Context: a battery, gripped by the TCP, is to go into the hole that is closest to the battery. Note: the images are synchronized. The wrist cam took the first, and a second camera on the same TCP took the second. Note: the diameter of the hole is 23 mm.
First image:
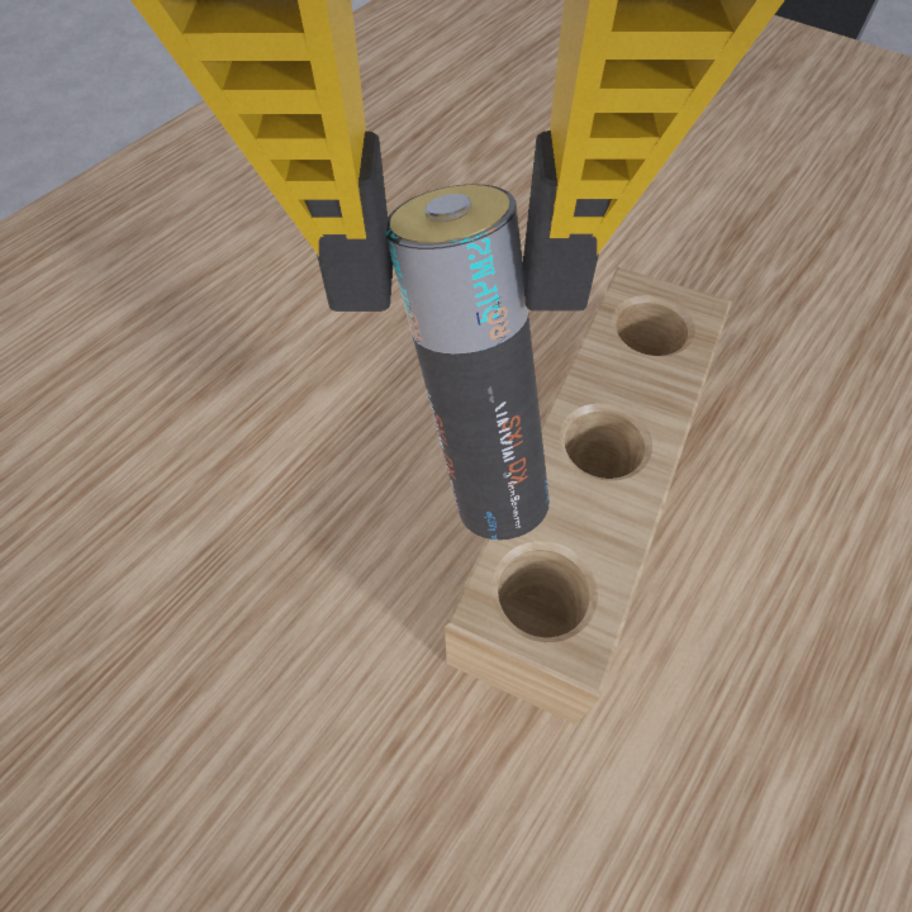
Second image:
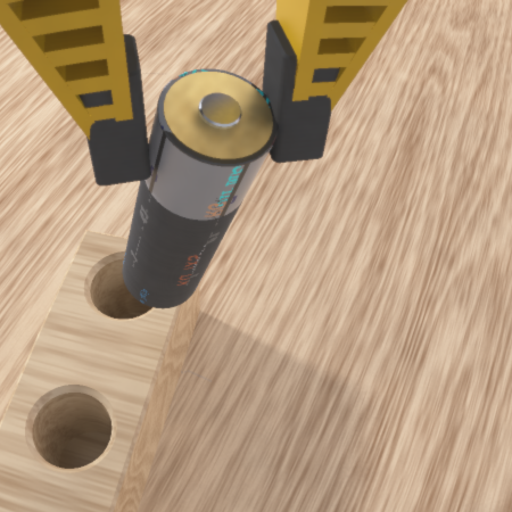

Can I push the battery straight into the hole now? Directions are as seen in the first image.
No. Swing the battery's upper end 13 deg to the right and 11 deg toward the viewer, pivoting on its lower end. Shift the battery 14 mm to the right and 9 mm toward the viewer. Then push it straight in.
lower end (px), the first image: (503, 504)
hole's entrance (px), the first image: (544, 589)
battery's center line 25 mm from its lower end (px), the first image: (488, 424)
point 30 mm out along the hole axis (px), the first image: (560, 538)
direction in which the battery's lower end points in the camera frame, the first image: [0.17, 0.70, 0.69]
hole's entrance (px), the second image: (125, 284)
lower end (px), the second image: (160, 272)
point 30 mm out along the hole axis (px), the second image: (112, 223)
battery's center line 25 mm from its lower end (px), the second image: (175, 231)
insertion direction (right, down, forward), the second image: [0.00, 0.52, 0.85]
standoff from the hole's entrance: 21 mm
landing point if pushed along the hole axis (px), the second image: (165, 313)
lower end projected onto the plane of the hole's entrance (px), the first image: (498, 543)
